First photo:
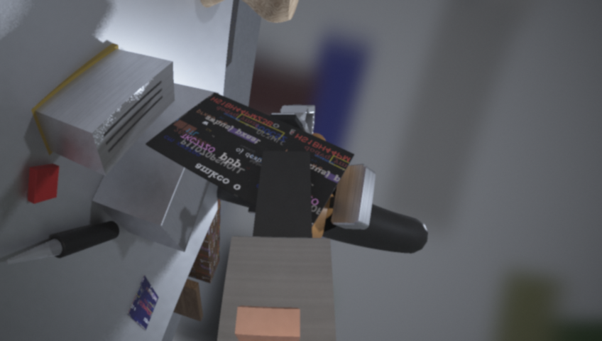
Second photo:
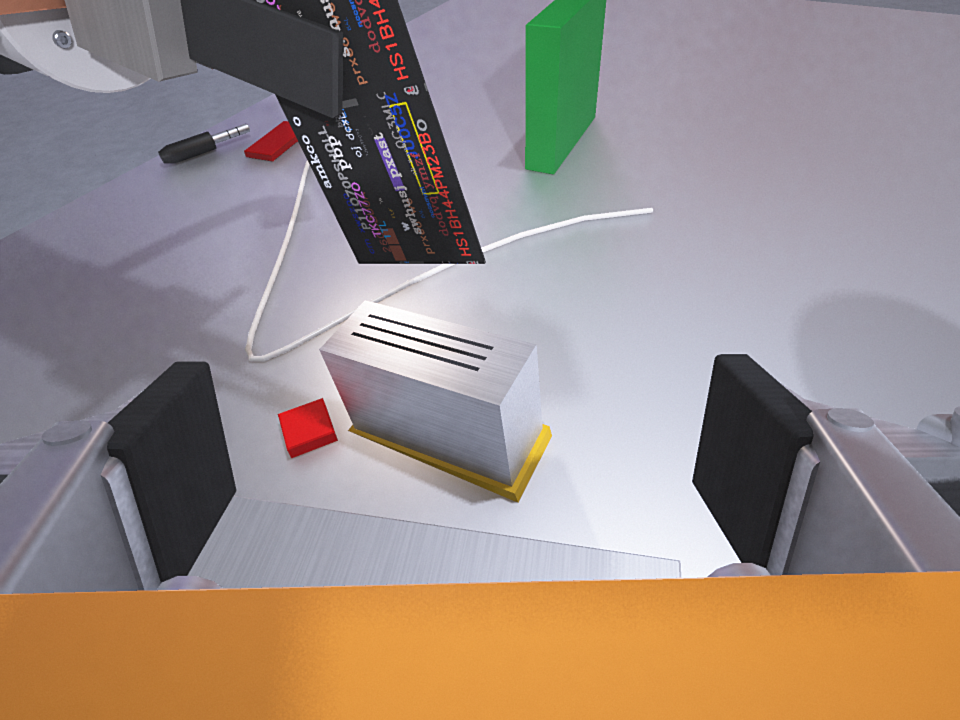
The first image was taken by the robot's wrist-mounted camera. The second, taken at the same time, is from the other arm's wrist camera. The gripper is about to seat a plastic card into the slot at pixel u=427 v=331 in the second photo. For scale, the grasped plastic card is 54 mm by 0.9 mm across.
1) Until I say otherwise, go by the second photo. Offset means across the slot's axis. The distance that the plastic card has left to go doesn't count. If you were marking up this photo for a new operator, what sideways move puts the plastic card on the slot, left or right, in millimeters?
Left, 2 mm
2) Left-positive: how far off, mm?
-2 mm
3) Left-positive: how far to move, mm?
2 mm
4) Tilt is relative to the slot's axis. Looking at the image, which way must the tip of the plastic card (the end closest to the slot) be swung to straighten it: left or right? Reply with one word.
left
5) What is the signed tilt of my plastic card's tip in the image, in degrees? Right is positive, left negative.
8°
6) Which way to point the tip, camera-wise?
Away from the camera.
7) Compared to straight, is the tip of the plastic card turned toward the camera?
Yes
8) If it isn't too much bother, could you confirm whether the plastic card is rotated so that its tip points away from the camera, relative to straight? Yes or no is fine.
No
